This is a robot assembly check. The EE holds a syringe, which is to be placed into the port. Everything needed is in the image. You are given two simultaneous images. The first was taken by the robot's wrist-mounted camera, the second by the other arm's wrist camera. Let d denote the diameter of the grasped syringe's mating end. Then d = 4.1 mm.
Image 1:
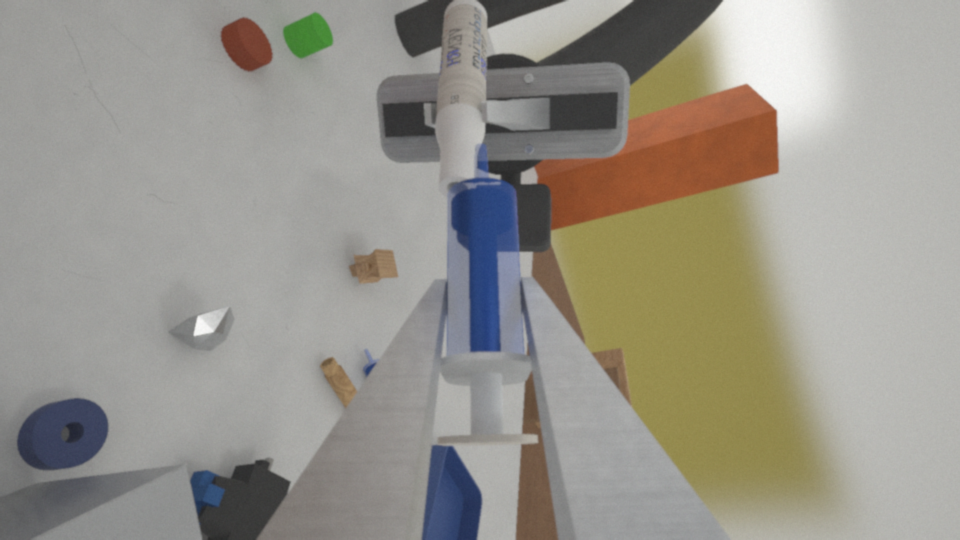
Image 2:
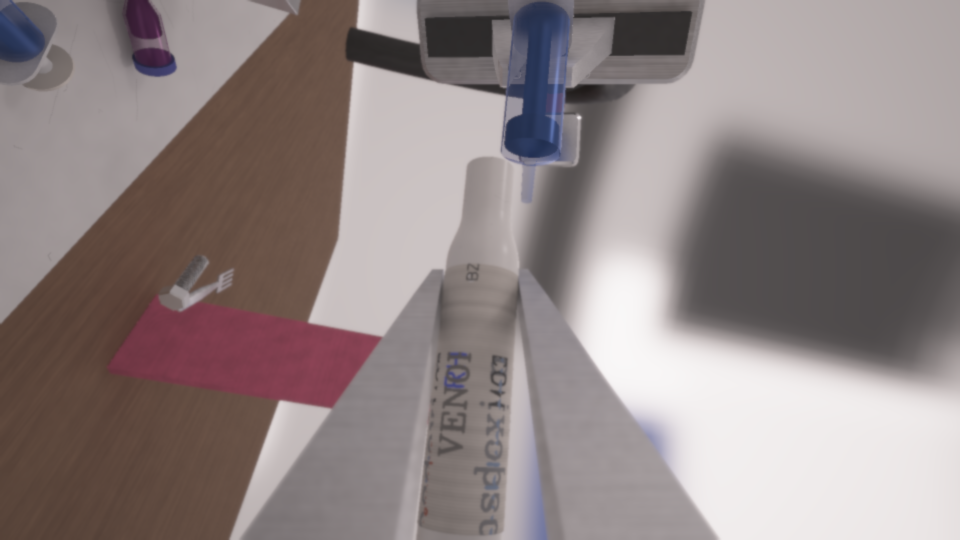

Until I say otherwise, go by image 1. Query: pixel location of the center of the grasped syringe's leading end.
(480, 146)
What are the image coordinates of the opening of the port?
(457, 188)
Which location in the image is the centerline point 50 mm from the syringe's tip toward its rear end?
(484, 319)
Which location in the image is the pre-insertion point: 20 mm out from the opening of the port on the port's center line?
(454, 241)
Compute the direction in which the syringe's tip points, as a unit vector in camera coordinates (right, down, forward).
[-0.02, -0.93, 0.37]
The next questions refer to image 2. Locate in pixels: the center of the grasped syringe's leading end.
(526, 201)
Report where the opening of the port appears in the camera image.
(490, 169)
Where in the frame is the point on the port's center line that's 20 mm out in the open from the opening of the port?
(495, 104)
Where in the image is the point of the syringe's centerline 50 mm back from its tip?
(538, 54)
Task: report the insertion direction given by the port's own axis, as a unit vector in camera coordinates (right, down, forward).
[-0.08, 0.94, -0.32]
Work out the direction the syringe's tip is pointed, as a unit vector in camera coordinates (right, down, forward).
[-0.10, 0.97, -0.21]
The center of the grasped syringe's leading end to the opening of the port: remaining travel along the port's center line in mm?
2.3 mm
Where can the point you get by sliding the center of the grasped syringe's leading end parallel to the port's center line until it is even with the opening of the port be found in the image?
(525, 208)
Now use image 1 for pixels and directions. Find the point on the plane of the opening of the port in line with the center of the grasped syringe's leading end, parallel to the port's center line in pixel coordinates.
(480, 140)
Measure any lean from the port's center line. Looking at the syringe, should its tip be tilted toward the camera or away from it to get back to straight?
away
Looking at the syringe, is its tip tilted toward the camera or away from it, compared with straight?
toward
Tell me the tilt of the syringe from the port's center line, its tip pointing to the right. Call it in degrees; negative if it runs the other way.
-2
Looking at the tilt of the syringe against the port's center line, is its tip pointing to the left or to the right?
Left
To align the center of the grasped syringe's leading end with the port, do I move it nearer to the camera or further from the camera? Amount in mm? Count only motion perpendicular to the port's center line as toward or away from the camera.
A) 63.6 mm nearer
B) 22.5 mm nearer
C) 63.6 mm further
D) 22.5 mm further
D
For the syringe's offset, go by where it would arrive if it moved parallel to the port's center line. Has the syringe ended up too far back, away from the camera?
No
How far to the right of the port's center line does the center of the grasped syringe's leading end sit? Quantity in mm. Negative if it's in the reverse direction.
6.6
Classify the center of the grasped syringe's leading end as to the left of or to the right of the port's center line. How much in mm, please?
Right, 6.6 mm
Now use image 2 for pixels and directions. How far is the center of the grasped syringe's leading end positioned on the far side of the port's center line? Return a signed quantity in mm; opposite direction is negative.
21.0
